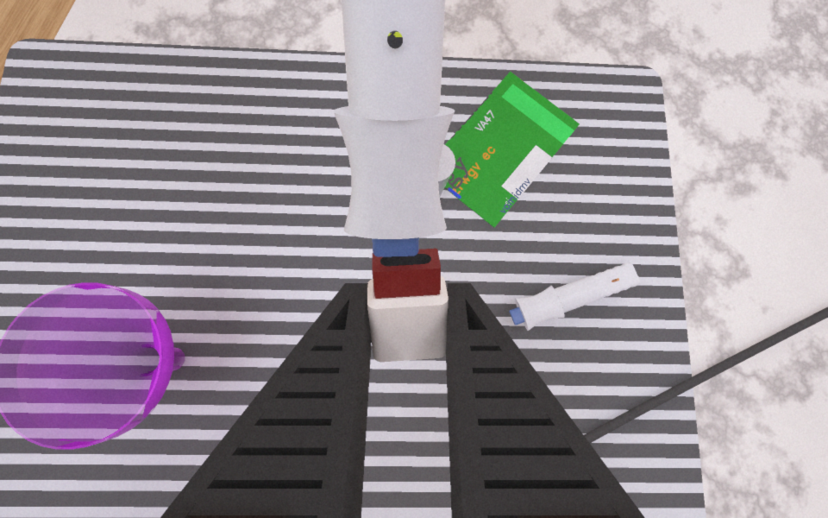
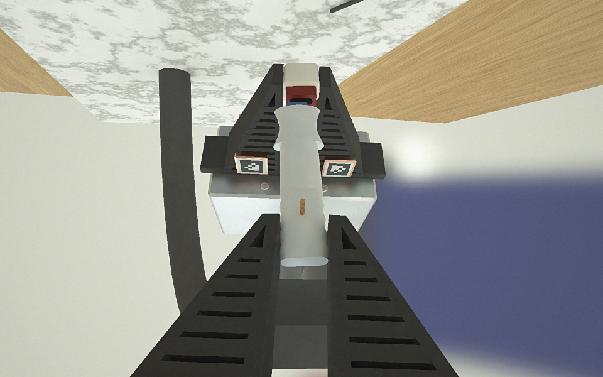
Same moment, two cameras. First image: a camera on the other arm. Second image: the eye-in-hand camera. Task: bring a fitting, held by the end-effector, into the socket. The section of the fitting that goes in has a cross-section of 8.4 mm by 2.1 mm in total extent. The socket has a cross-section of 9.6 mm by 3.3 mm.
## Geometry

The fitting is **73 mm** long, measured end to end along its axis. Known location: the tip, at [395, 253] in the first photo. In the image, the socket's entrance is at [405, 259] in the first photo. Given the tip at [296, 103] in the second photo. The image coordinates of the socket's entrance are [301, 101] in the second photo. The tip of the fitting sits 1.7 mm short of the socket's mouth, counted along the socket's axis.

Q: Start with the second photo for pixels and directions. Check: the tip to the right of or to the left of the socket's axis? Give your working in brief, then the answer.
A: Tip at [296, 103], socket at [301, 101]
Gap along the axis ≈ 1.7 mm
Pushed straight in, it lands at [296, 101]
Its miss has a component of 4.3 px left
Scale that way ≈ 2.41 px/mm
Offset = 4.3 / 2.41 = 1.8 mm
=> Left
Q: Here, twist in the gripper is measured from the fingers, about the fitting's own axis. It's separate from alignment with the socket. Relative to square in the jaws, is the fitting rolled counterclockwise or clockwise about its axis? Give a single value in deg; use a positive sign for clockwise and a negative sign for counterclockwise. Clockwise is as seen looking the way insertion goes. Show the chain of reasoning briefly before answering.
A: Across its tip, its midline runs from [287, 104] to [306, 103]
Square in the fingers, that would run from [287, 104] to [306, 103]
So it's rolled about 0°
=> 0
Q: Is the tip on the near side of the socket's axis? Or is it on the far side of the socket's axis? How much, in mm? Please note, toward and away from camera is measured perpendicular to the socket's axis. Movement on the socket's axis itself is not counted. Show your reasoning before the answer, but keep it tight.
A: The second photo: tip at [296, 103], socket at [301, 101]
The first photo: tip at [395, 253], socket at [405, 259]
Let g be the gap along the axis, d the offset away from the second photo's camera, and s the offset to the right in the second photo
s ≈ -1.8 mm
In the second photo it looks 1.0 mm out along the axis: 0.56 g + 0.83 d + 0.01 s = 1.0
In the first photo it looks 1.3 mm out along the axis: 0.8 g - 0.61 d = 1.3
Solving: g = 1.7 mm, d = 0.1 mm
=> 0.1 mm to the far side
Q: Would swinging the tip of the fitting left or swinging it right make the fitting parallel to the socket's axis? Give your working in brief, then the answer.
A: Tip at [296, 103]
50 mm back along its center line: [301, 196]
If it were straight, that would be at [295, 197]
The difference has a component of 6.2 px right
At about 3.22 px/mm, that's 6.2 / 3.22 = 1.9 mm
Its rear end leans asin(1.9 / 50) = 2° that way, so its tip points left
=> Right
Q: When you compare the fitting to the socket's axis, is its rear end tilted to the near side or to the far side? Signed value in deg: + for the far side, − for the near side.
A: 0
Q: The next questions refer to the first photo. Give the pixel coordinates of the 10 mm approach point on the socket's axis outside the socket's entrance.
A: [403, 214]
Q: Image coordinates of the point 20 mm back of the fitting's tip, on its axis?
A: [394, 151]
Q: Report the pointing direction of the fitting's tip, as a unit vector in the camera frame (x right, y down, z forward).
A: [-0.02, 0.80, 0.60]
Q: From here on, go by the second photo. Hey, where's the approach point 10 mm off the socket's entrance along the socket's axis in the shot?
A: [301, 115]
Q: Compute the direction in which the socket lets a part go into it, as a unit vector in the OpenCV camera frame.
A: [0.00, -0.74, 0.67]
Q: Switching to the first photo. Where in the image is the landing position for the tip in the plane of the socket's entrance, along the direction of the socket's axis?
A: [396, 260]
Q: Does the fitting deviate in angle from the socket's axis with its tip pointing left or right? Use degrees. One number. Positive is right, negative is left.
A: -2
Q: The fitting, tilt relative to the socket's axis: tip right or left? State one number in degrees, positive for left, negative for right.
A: +2
